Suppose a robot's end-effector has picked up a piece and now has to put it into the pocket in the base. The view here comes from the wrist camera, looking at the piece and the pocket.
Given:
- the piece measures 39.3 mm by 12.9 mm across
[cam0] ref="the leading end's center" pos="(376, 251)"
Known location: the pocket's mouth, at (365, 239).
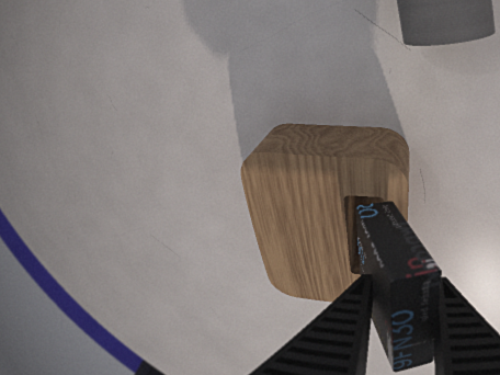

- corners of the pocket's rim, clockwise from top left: (343, 195), (384, 197), (384, 276), (350, 273)
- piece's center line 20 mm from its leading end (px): (394, 287)
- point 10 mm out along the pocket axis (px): (362, 258)
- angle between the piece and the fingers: 22°
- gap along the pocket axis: 9 mm
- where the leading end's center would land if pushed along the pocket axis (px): (379, 234)

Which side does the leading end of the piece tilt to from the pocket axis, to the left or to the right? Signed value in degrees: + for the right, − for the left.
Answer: -19

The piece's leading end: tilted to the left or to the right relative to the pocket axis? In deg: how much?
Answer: 19° left

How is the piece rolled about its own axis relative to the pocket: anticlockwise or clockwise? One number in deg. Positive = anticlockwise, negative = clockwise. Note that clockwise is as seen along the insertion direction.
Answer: 0

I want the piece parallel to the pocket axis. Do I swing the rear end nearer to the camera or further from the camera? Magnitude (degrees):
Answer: 11° further

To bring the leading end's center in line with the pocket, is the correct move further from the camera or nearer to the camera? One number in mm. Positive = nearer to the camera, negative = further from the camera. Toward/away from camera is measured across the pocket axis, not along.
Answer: -4

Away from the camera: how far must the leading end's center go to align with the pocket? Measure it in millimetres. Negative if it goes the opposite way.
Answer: 4

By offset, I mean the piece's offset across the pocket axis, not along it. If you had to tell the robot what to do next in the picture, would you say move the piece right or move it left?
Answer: I'd say move it left.
